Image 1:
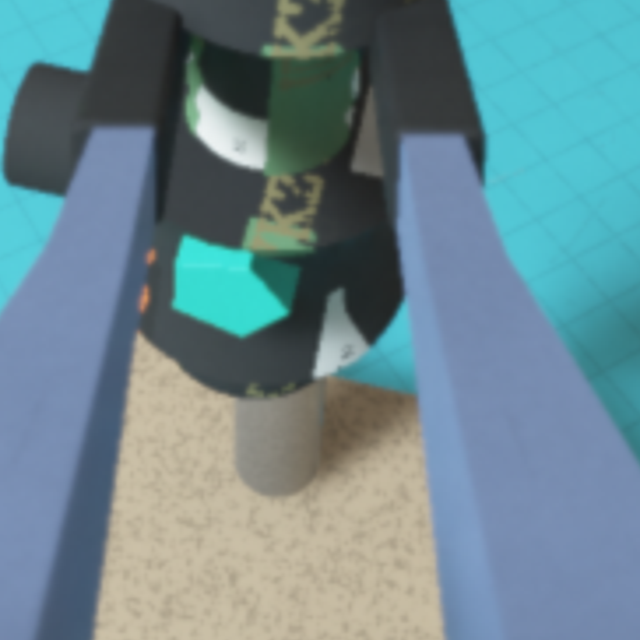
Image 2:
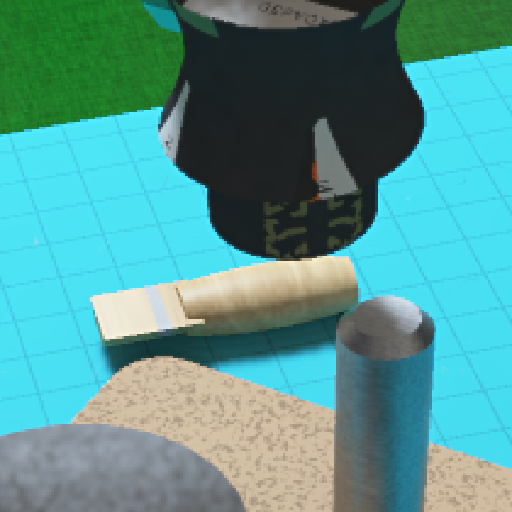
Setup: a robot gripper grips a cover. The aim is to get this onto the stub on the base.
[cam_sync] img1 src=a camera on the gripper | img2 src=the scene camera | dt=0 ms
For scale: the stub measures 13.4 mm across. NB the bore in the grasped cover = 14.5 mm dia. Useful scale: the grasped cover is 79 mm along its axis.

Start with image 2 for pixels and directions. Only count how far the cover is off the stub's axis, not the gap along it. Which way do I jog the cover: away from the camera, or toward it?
toward
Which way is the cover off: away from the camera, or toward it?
away
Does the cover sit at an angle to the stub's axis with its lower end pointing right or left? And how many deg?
1° right
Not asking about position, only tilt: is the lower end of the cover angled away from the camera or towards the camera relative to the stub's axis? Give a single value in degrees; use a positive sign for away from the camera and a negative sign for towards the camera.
2
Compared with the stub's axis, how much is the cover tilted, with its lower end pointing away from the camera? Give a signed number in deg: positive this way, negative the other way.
2
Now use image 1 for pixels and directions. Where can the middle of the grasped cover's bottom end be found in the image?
(252, 314)
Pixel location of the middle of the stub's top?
(285, 271)
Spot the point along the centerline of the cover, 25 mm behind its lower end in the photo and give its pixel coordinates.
(263, 187)
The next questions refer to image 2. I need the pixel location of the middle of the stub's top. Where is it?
(386, 317)
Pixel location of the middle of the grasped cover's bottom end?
(292, 209)
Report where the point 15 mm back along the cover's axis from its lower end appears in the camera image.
(291, 112)
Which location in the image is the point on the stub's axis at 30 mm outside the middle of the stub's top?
(395, 122)
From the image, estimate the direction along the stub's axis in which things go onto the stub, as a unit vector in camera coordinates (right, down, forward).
[0.06, 0.64, 0.76]
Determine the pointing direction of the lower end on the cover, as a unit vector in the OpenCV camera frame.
[0.08, 0.62, 0.78]
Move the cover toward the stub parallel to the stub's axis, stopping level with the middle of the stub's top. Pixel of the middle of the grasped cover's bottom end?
(292, 282)
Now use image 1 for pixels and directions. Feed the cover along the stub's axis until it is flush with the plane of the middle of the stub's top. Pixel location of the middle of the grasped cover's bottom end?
(251, 367)
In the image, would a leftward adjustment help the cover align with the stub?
No
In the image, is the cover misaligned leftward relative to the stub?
Yes
